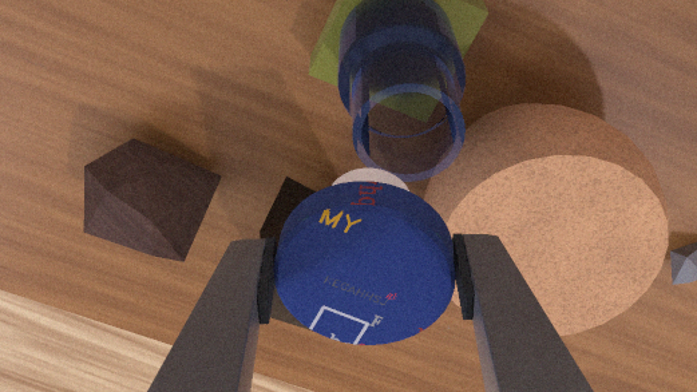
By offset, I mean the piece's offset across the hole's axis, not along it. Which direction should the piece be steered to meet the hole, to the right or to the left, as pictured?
It should be steered to the right.
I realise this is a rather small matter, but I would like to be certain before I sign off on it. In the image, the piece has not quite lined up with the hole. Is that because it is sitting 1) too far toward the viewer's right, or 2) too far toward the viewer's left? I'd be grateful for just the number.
2
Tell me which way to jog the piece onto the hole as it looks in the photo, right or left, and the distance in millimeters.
Right, 11.4 millimeters
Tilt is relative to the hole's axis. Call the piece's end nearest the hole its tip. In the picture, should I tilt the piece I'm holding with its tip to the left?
Yes
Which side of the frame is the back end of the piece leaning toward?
Left
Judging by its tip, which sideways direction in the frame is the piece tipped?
Right
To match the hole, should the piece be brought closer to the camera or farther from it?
Farther
